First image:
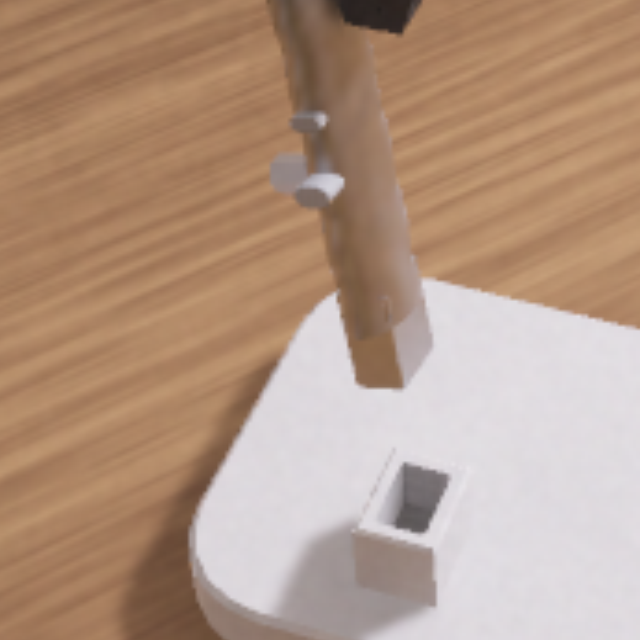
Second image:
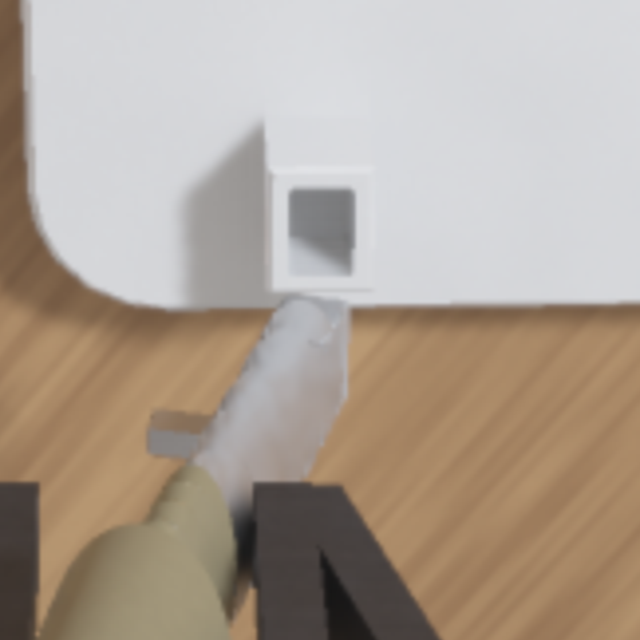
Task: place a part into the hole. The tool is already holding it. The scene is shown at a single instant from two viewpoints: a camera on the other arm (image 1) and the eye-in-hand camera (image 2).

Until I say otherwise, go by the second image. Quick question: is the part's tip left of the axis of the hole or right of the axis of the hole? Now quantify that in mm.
1.2 mm left
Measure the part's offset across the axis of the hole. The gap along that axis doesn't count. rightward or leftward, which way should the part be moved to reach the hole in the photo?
rightward
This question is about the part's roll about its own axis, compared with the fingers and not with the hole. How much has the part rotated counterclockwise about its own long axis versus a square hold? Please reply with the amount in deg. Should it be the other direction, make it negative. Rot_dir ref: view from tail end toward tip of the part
-1
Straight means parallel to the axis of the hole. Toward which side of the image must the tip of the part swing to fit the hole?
Left
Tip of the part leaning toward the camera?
No
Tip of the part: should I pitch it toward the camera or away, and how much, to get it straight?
Toward, 13°
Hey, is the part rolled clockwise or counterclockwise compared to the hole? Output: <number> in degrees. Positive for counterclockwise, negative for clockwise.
-1
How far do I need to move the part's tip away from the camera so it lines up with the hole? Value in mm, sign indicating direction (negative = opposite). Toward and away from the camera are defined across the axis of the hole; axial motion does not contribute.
0.7
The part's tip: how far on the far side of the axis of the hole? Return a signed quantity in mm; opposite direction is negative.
-0.7
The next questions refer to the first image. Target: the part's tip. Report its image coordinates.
[396, 366]
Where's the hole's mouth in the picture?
[413, 498]
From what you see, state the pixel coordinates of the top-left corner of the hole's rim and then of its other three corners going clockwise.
[402, 461], [452, 474], [424, 535], [373, 521]
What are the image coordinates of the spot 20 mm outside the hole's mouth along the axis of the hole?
[407, 347]
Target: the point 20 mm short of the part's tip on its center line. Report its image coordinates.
[349, 156]
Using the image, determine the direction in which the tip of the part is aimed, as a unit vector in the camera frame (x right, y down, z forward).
[0.17, 0.84, 0.51]
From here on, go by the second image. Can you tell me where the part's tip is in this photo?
[316, 345]
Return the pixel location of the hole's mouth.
[321, 232]
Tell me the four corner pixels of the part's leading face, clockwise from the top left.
[285, 291], [351, 298], [347, 399], [281, 391]
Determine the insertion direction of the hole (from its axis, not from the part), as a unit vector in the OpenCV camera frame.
[0.00, -0.31, 0.95]
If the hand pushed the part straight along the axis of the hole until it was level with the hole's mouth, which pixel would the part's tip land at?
[303, 225]
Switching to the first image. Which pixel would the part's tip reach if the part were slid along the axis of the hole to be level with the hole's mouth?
[402, 489]
